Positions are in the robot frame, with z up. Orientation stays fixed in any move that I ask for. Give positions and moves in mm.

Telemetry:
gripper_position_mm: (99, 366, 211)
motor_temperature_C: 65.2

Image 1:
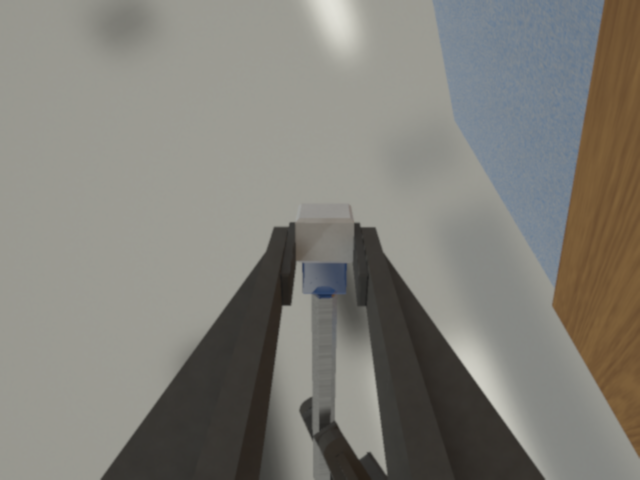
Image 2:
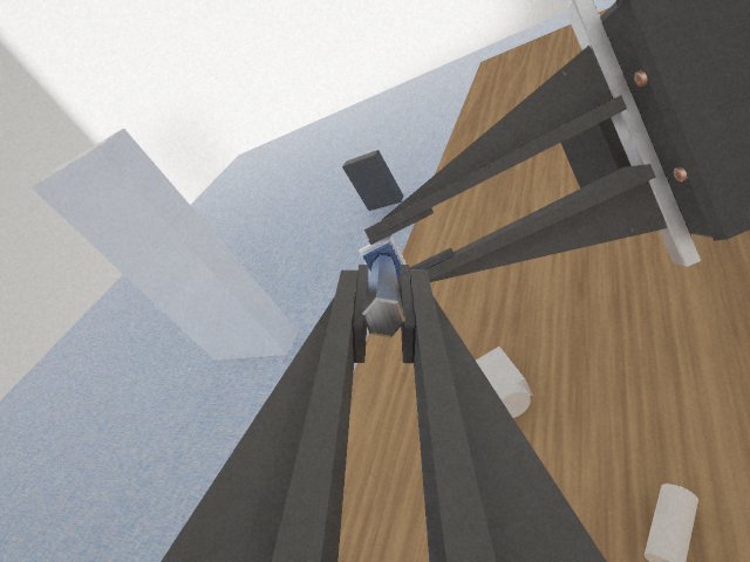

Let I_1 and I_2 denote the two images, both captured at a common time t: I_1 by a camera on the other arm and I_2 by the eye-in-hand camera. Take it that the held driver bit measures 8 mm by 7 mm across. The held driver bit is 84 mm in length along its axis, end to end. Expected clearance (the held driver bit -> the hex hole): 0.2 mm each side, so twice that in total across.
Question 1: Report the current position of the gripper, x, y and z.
(99, 366, 211)

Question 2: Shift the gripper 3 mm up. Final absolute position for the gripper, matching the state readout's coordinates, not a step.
(99, 366, 214)
